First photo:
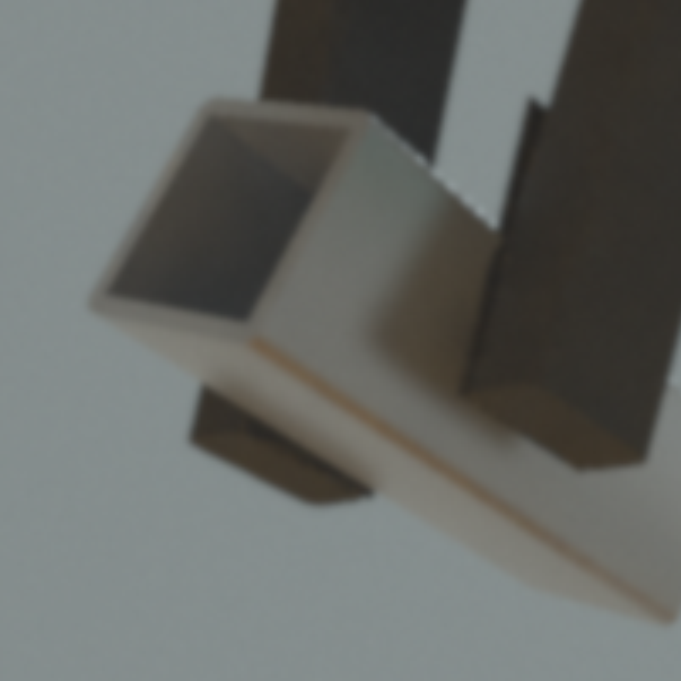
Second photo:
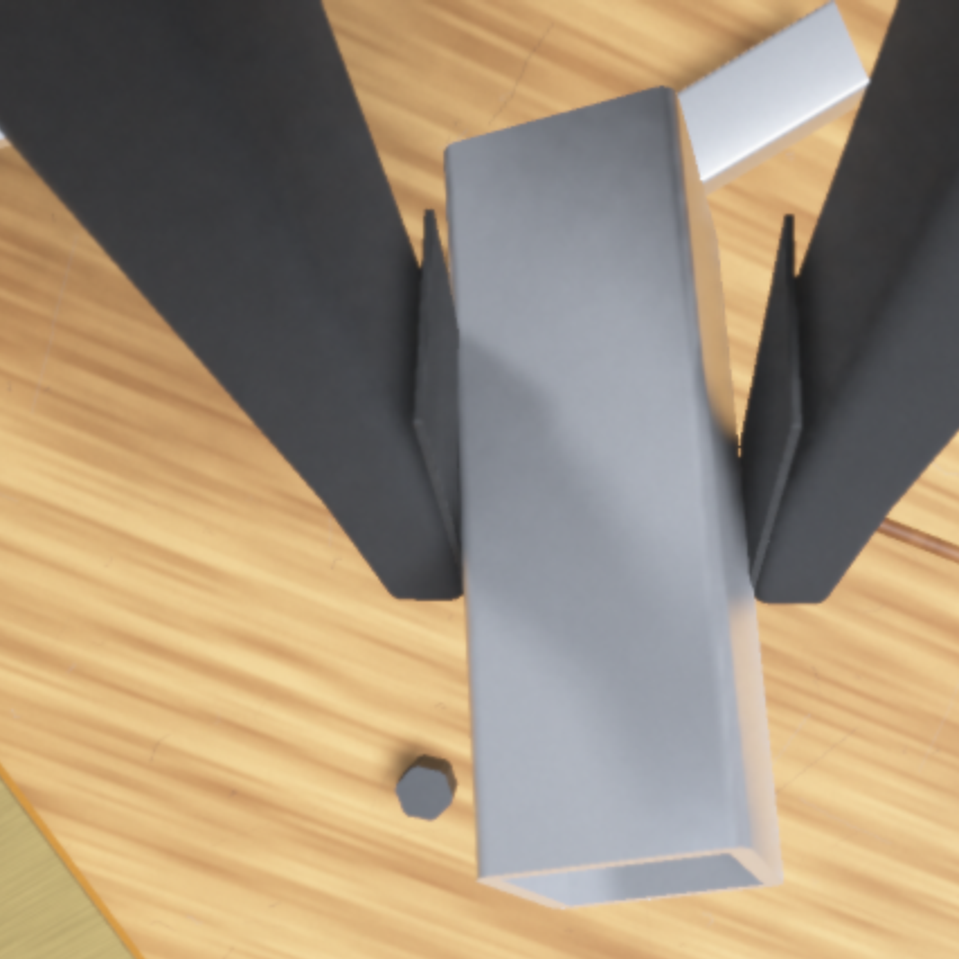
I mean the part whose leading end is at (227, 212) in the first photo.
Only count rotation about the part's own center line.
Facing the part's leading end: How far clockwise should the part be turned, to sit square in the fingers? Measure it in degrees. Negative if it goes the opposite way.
-15

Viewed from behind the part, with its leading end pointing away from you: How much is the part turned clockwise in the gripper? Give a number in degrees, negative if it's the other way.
-15

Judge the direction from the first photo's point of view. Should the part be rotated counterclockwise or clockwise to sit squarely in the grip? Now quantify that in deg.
Counterclockwise, 15°
